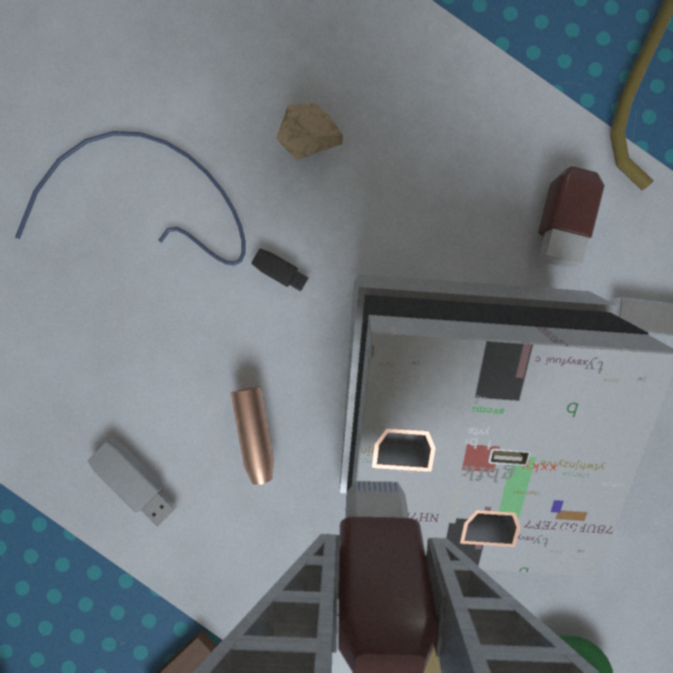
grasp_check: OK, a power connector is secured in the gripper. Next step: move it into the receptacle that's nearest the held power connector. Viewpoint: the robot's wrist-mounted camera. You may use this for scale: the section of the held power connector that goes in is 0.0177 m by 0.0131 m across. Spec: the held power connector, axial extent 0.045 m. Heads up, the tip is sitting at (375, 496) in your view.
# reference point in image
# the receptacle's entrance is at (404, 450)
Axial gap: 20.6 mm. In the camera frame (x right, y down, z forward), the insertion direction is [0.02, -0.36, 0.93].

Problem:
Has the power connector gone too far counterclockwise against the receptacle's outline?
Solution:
Yes
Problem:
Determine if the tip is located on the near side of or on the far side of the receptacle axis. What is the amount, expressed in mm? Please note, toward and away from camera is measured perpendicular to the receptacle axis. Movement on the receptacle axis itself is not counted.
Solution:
far side, 0.1 mm
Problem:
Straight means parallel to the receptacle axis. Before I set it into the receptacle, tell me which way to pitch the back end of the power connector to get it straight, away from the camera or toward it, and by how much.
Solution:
Toward the camera by 8°
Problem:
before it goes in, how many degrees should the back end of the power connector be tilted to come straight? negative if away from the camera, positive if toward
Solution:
+8°
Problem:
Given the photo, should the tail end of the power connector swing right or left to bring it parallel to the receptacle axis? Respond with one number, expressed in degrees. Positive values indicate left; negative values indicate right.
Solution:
-1
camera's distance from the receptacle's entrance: 15.7 cm
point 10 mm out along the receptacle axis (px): (408, 468)
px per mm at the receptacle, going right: 2.9
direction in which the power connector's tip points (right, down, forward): [0.01, -0.48, 0.88]
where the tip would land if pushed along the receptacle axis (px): (371, 454)
